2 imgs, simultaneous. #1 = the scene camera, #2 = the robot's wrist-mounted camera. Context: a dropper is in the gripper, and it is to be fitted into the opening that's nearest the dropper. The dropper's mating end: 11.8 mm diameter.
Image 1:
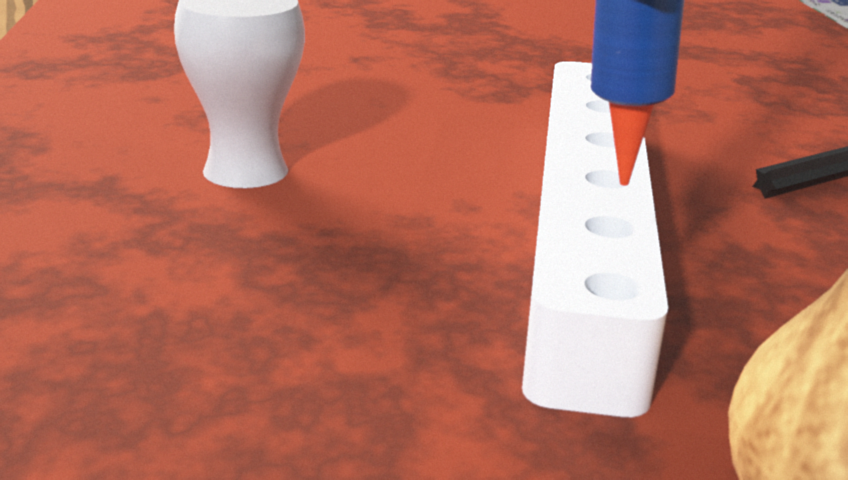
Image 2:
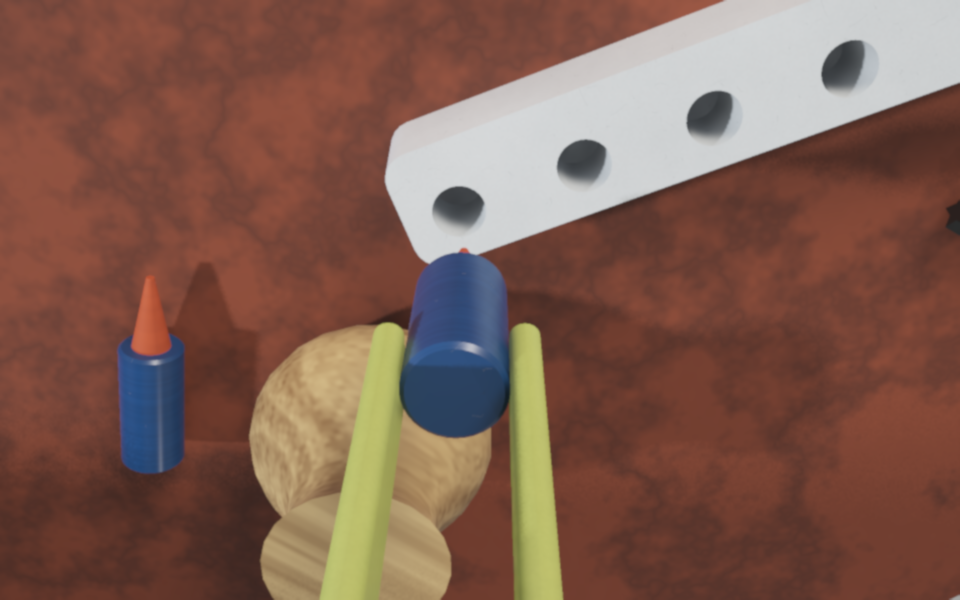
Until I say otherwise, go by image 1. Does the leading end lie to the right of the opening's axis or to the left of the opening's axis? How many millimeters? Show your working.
Leading end at (624, 184), opening at (612, 286)
Gap along the axis ≈ 28.7 mm
Pushed straight in, it lands at (609, 283)
Its miss has a component of 2.9 px to the left
Scale that way ≈ 3.87 px/mm
Offset = 2.9 / 3.87 = 0.7 mm
Answer: left, 0.7 mm

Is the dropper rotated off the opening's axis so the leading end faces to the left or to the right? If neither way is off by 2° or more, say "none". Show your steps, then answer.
Leading end at (624, 184)
30 mm back along its center line: (633, 68)
If it were straight, that would be at (641, 68)
The difference has a component of 7.0 px to the left
At about 4.3 px/mm, that's 7.0 / 4.3 = 1.6 mm
Its rear end leans asin(1.6 / 30) = 3° that way, so its leading end points to the right
Answer: right

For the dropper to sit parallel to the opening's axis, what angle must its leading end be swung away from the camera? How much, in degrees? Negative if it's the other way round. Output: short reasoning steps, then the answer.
Leading end at (624, 184)
30 mm back along its center line: (633, 68)
If it were straight, that would be at (641, 68)
The difference has a component of 1.0 px nearer to the camera
At about 1.23 px/mm, that's 1.0 / 1.23 = 0.8 mm
Its rear end leans asin(0.8 / 30) = 2° that way, so its leading end points further from the camera
Answer: -2

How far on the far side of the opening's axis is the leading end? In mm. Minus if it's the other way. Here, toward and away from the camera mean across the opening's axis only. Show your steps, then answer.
Image 1: leading end at (624, 184), opening at (612, 286)
Image 2: leading end at (464, 251), opening at (459, 211)
Let g be the gap along the axis, d the offset away from image 1's camera, and s the offset to the right in image 1
s ≈ -0.7 mm
In image 1 it looks 25.7 mm out along the axis: 0.88 g + 0.48 d = 25.7
In image 2 it looks 0.9 mm across the axis (right is positive): 0.97 d + 0.25 s = 0.9
Solving: g = 28.6 mm, d = 1.1 mm
Answer: 1.1
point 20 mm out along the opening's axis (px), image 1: (622, 217)
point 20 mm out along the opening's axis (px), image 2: (460, 241)
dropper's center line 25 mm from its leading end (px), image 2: (461, 294)
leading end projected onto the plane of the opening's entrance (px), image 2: (462, 208)

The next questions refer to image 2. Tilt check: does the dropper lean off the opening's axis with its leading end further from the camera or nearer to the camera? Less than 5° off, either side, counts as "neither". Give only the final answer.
neither

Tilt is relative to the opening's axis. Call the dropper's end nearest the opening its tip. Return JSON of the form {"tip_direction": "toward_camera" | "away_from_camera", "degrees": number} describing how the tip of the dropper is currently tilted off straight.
{"tip_direction": "away_from_camera", "degrees": 3}
